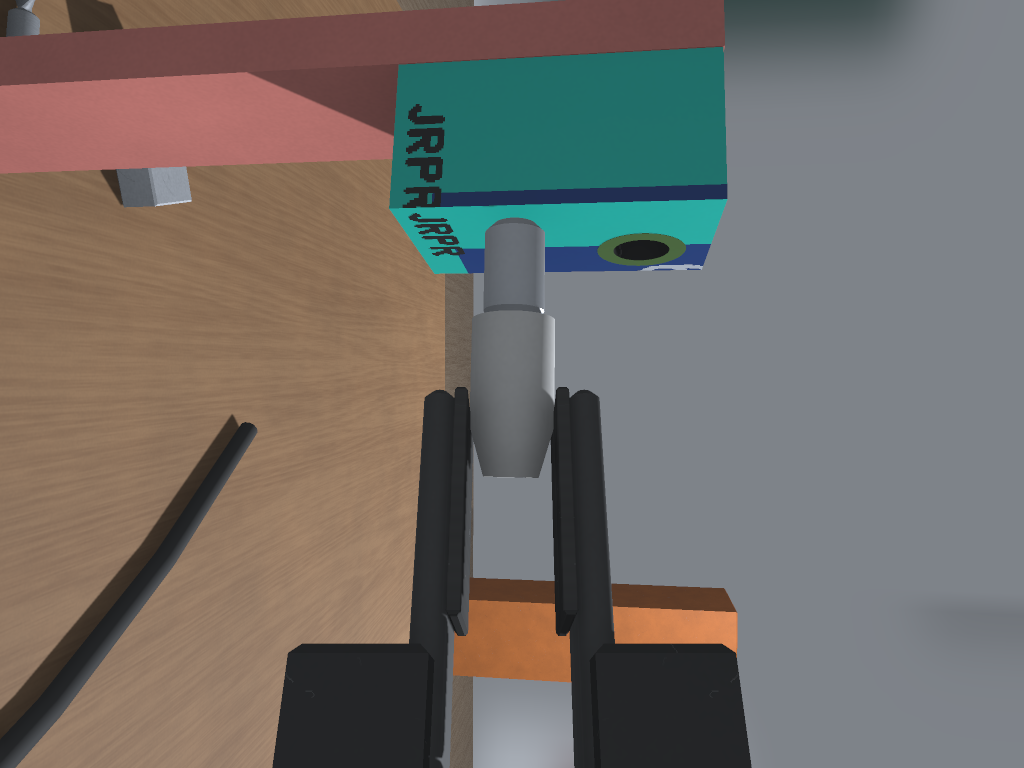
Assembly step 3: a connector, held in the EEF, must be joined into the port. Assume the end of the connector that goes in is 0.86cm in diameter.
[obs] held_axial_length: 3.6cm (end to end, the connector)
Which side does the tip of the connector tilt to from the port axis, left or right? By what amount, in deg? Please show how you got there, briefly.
Tip at [515, 225]
30 mm back along its center line: [511, 433]
If it were straight, that would be at [508, 432]
The difference has a component of 1.8 px right
At about 7.25 px/mm, that's 1.8 / 7.25 = 0.2 mm
Its rear end leans asin(0.2 / 30) = 0° that way
Answer: 0°

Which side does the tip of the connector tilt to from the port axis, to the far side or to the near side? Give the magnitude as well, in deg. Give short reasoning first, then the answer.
If it were straight, the connector would be seen about 67° from end-on
It's seen about 70° from end-on
Its rear end leans 70 - 67 = 3° to the far side, so its tip points to the near side
Answer: 3° to the near side

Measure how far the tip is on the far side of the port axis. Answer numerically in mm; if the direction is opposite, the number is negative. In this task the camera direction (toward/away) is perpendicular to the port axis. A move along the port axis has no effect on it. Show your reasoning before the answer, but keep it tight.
Tip at [515, 225], port at [641, 250]
Gap along the axis ≈ 2.3 mm
Pushed straight in, it lands at [515, 209]
Its miss has a component of 41.0 px to the near side
Scale that way ≈ 2.56 px/mm
Offset = 41.0 / 2.56 = 16.0 mm
Answer: -16.0
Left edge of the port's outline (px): [613, 250]
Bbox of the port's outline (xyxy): [613, 239, 669, 260]
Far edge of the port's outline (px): [638, 260]
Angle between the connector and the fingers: 20°
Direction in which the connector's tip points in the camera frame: [0.02, -0.99, 0.14]
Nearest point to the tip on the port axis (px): [641, 263]
